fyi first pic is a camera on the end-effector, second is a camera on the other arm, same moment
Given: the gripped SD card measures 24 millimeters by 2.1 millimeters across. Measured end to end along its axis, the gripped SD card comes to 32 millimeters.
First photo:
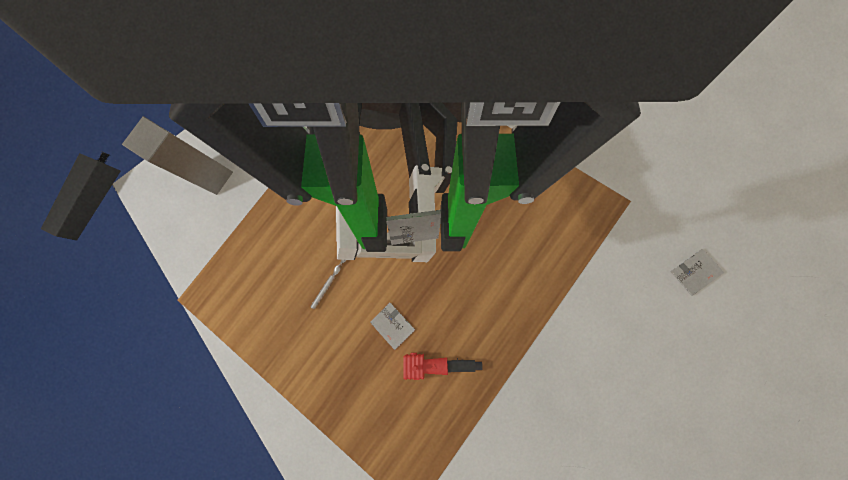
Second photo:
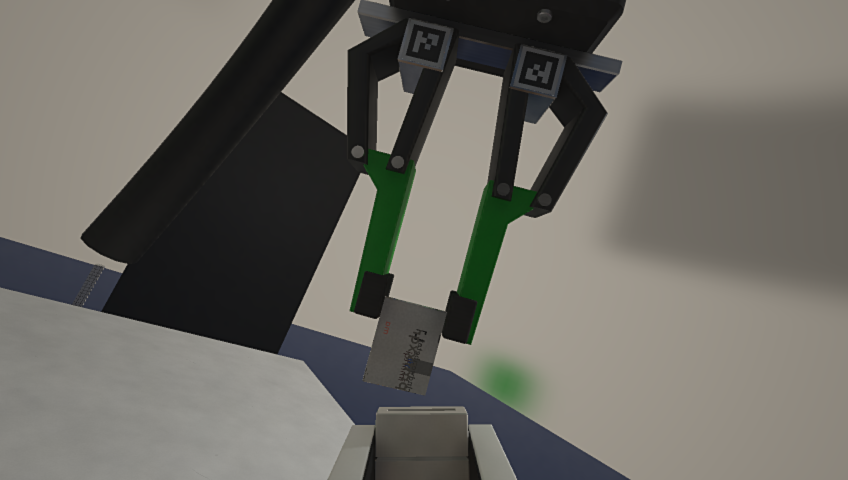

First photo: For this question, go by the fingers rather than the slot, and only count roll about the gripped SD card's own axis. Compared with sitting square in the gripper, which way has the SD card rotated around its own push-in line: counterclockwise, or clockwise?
It has rotated counterclockwise, by 8 degrees.
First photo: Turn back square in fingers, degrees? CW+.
+8°
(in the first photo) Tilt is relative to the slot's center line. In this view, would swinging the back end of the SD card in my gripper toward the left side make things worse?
Yes
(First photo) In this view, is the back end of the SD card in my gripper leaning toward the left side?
Yes
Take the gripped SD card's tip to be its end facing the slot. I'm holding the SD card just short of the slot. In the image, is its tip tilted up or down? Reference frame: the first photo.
Down
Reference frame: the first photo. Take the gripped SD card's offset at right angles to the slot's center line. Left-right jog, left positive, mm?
10.3 mm
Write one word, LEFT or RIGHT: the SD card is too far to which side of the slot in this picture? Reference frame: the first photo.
RIGHT
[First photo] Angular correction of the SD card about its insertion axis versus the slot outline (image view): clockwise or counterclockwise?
clockwise
